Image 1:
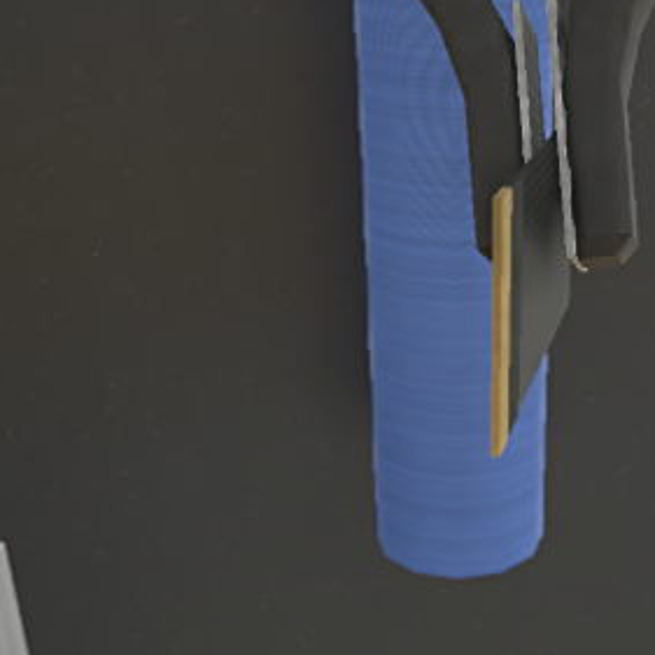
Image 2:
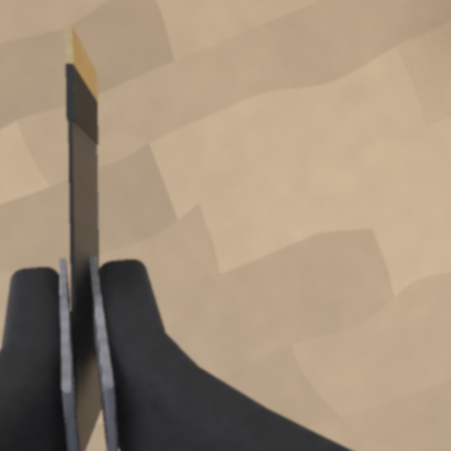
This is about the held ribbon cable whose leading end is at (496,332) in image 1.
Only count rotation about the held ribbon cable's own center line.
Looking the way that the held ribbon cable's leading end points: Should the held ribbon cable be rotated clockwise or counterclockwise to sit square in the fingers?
clockwise
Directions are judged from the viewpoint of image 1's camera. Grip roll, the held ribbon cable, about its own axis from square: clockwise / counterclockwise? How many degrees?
8.4° clockwise
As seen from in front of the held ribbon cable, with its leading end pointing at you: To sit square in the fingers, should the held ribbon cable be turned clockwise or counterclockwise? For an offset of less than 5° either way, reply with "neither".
counterclockwise
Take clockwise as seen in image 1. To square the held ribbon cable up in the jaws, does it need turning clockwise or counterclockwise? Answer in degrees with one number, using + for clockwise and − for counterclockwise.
-8.4
